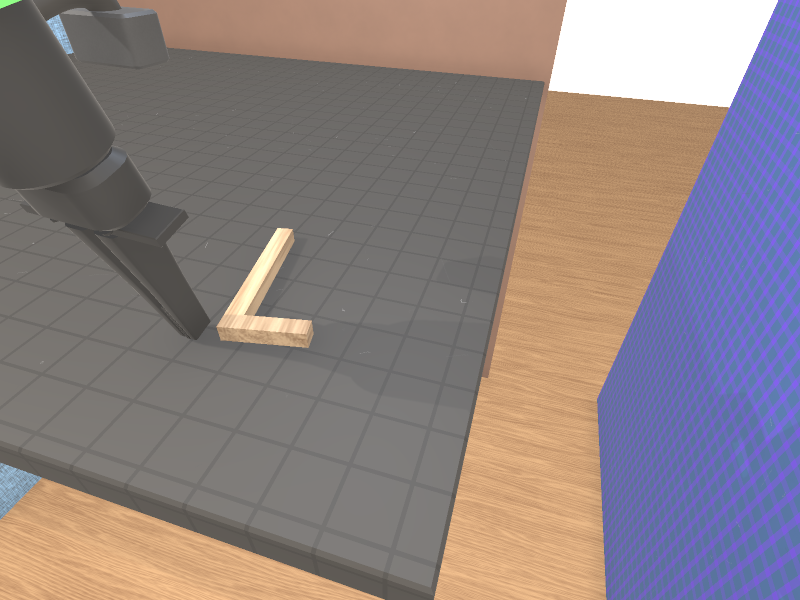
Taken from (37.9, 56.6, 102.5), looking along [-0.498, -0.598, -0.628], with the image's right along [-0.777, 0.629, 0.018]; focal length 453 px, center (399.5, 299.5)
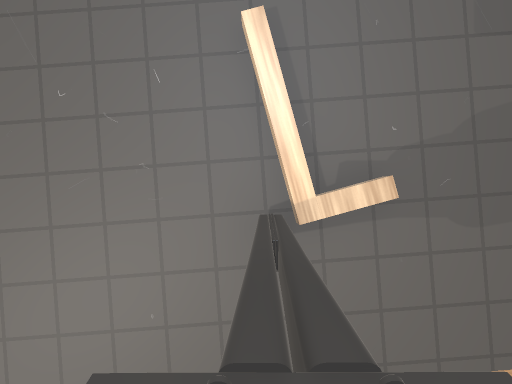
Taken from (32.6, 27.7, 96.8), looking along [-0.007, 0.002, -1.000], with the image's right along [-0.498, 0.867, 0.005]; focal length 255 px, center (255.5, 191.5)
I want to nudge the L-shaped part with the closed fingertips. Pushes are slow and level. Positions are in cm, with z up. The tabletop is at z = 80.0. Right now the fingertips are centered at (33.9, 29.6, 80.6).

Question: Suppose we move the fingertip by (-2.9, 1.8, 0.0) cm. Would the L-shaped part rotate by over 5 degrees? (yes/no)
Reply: yes

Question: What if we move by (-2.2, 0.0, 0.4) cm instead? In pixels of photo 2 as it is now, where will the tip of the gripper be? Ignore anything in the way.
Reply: (288, 196)
